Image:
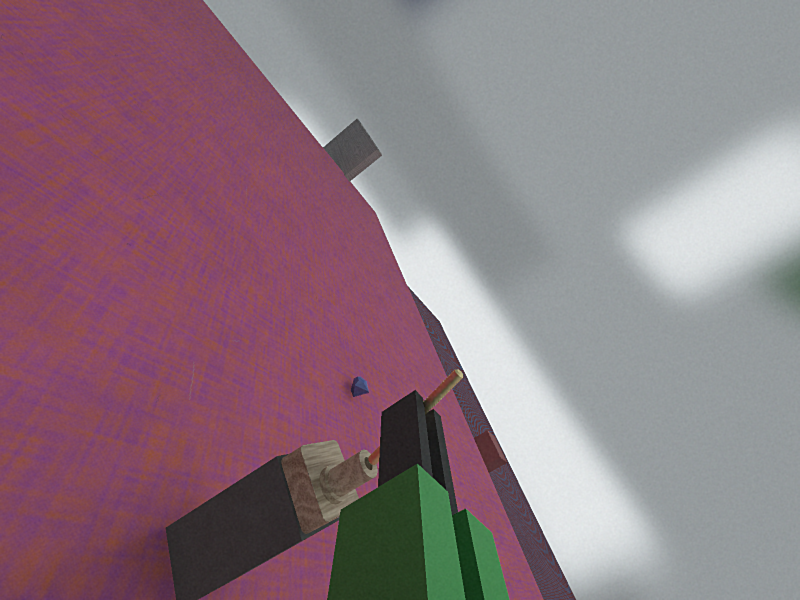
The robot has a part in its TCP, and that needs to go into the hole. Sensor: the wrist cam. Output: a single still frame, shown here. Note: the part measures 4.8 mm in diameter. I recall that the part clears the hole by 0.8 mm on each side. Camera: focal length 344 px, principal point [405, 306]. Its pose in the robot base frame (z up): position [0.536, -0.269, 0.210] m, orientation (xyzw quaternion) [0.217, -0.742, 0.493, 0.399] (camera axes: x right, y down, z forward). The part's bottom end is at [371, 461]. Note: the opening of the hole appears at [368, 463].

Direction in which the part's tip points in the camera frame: [-0.64, 0.73, 0.26]

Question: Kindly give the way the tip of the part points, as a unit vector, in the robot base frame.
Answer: [-0.25, 0.03, -0.97]

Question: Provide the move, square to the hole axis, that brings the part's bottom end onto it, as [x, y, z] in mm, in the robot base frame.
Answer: [-2.6, -2.7, 0.0]

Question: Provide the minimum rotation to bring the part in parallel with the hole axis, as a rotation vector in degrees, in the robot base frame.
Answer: [-2, -14, 0]
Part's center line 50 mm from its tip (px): [440, 391]

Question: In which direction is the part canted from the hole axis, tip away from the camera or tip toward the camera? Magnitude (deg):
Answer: Away, 8°

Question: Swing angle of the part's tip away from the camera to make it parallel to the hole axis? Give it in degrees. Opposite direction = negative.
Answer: -8

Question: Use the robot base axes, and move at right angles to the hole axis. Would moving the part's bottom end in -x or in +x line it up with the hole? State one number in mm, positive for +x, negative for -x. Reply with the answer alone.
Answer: -2.6

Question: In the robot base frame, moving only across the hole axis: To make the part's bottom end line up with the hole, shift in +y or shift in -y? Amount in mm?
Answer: -y, 2.7 mm

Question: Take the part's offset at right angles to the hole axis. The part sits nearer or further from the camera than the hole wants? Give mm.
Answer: Nearer, 3.7 mm.

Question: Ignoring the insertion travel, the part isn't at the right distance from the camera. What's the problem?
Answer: It's too close to the camera.
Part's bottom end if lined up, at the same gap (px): [374, 459]
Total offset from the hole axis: 3.7 mm
